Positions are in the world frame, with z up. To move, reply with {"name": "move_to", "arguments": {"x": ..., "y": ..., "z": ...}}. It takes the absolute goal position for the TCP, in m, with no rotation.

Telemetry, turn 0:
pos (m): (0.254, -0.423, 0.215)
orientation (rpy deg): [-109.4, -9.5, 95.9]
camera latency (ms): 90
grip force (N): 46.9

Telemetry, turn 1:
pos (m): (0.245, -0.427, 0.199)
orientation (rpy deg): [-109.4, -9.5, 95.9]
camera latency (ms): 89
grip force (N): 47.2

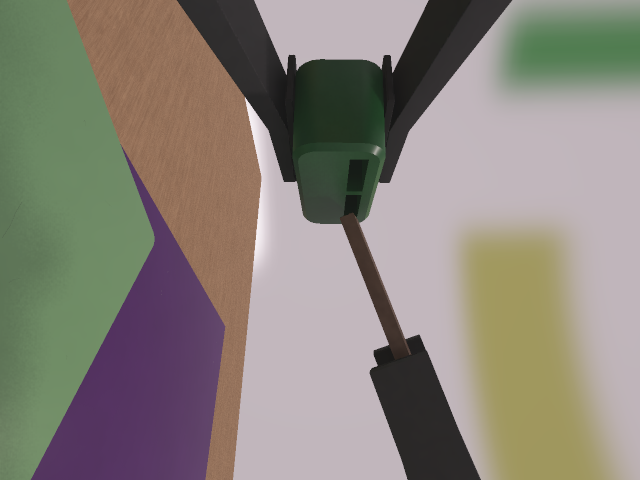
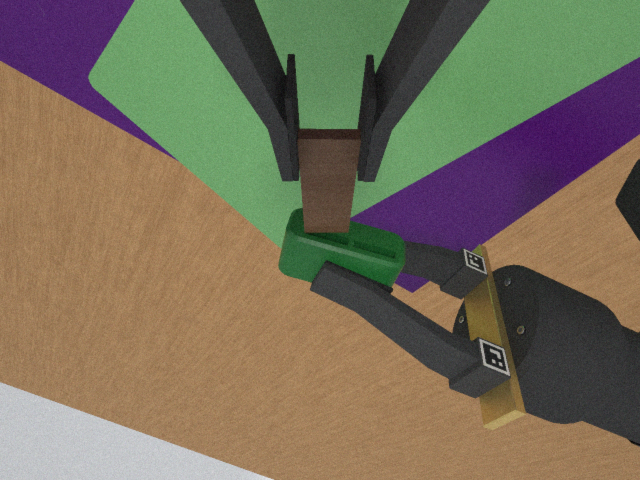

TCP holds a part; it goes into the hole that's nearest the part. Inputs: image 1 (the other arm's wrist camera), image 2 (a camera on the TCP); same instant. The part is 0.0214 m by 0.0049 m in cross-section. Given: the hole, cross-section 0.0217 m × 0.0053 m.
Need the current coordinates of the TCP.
(0.245, -0.427, 0.199)
